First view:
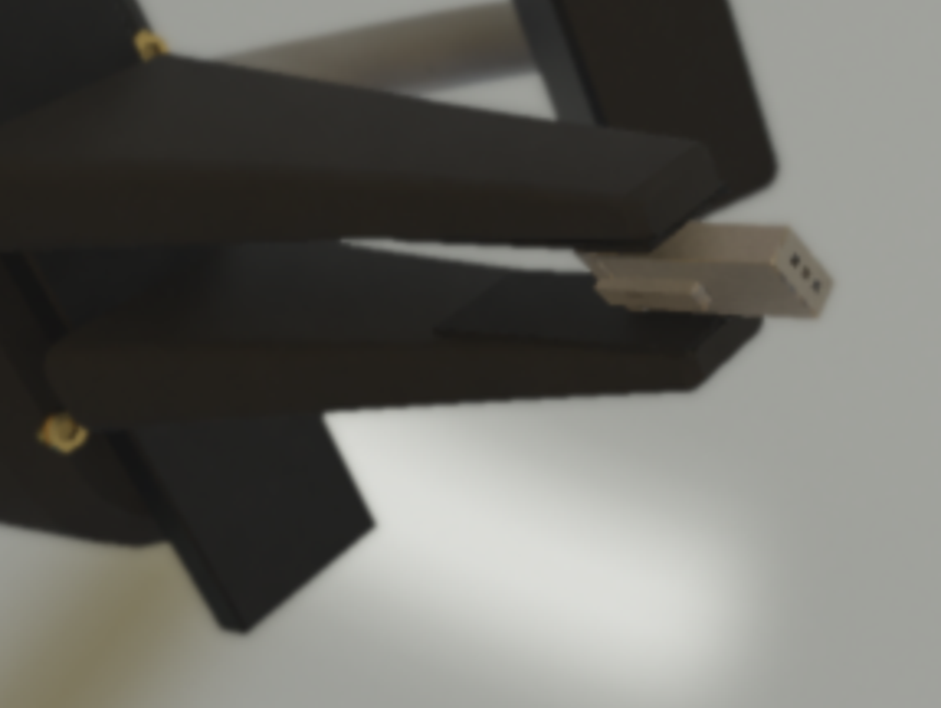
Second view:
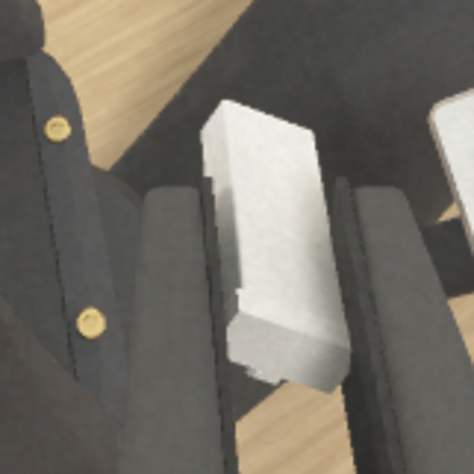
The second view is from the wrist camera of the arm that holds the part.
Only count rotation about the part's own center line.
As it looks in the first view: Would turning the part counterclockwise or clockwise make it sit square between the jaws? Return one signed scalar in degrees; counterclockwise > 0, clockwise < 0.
-25.9
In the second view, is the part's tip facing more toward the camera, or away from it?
Away
